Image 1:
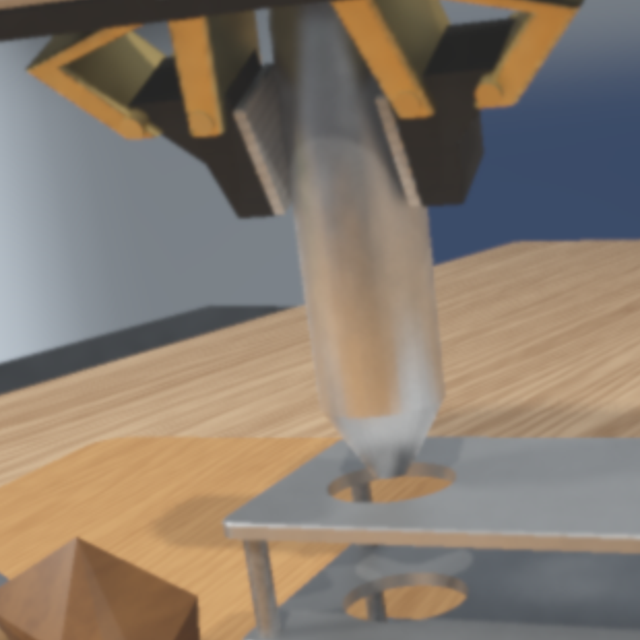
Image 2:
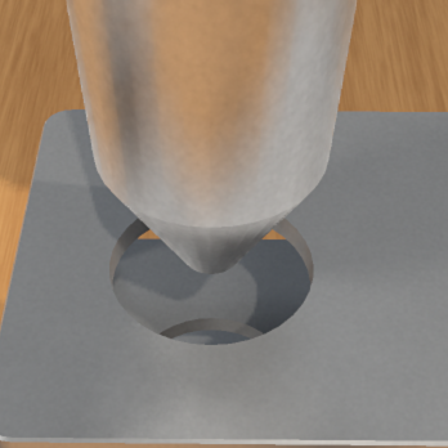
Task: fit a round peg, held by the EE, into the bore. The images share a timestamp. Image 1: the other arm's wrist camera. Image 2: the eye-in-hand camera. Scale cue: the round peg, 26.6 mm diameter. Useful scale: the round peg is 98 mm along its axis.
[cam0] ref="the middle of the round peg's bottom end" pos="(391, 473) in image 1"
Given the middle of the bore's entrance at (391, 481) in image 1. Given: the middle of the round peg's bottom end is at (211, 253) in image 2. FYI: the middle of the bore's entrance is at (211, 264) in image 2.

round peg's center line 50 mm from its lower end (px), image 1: (363, 236)
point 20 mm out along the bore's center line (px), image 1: (381, 391)
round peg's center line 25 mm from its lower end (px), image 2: (211, 62)
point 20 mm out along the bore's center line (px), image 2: (211, 127)
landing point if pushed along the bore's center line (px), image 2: (211, 263)
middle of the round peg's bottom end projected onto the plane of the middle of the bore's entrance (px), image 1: (392, 481)
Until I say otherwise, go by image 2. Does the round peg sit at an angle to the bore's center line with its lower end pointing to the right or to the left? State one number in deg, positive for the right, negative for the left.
0
